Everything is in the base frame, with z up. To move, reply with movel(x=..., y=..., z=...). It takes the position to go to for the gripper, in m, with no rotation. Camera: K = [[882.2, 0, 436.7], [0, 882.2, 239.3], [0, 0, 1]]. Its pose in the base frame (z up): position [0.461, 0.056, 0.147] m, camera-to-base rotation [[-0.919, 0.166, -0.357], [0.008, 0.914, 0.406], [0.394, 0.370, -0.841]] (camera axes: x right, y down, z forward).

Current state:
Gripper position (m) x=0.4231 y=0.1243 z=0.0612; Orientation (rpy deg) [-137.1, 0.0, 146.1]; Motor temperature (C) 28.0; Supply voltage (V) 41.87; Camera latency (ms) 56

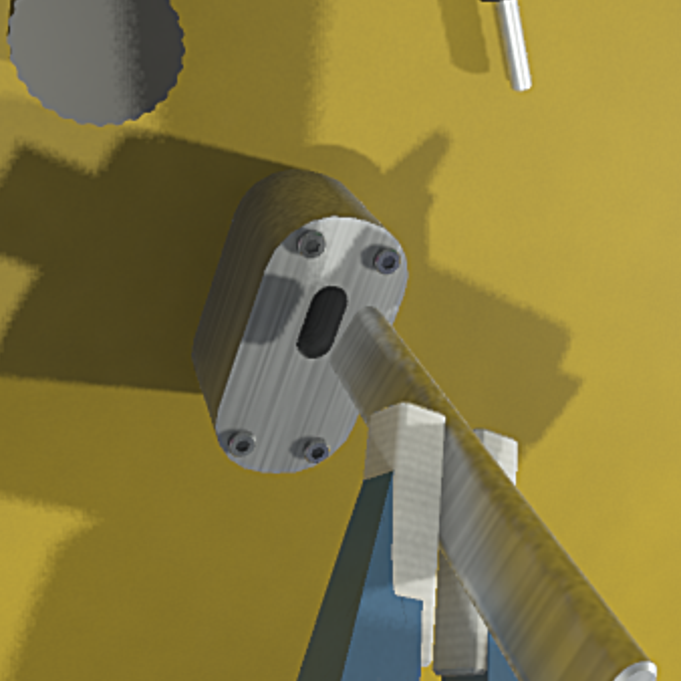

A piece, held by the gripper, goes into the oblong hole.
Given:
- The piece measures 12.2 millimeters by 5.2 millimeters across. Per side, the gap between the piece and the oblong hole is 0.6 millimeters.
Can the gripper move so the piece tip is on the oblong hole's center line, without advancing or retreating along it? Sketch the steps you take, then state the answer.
Now at x=0.4231 y=0.1243 z=0.0612
Move by x=0.0037 y=-0.0008 z=0.0000
x: 0.4231 + 0.0037 = 0.4268
y: 0.1243 - 0.0008 = 0.1235
z: 0.0612 + 0.0000 = 0.0612
=> movel(x=0.4268, y=0.1235, z=0.0612)

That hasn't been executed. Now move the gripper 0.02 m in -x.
movel(x=0.4031, y=0.1243, z=0.0612)
